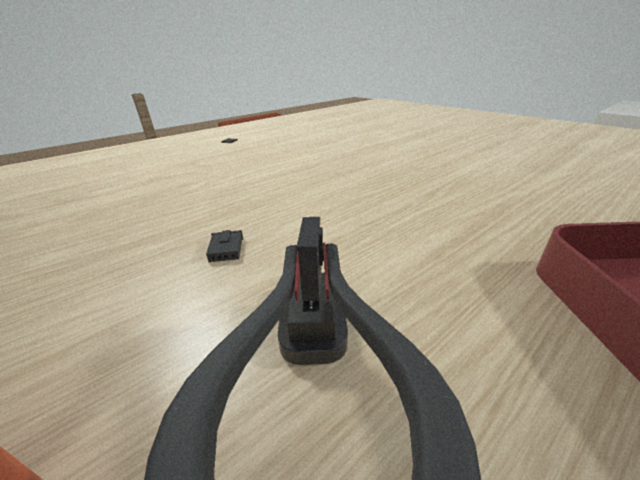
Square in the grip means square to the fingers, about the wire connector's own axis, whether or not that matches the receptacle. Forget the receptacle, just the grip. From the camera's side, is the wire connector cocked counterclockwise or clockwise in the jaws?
clockwise
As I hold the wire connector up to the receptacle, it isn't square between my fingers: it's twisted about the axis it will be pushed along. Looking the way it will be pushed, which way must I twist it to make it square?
Counterclockwise
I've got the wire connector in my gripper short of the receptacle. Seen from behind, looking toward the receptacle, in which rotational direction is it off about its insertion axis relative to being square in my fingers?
Clockwise
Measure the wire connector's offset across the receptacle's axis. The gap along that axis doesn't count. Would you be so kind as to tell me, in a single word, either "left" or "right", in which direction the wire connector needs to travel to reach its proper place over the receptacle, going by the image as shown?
left
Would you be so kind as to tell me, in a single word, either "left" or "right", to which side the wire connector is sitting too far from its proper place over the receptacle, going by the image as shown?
right
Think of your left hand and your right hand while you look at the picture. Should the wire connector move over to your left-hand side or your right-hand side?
It should move over to the left-hand side.
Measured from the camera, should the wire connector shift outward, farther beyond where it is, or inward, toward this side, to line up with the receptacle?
Outward
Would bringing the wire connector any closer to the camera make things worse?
Yes
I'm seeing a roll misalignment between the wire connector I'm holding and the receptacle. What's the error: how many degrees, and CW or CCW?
4° CW
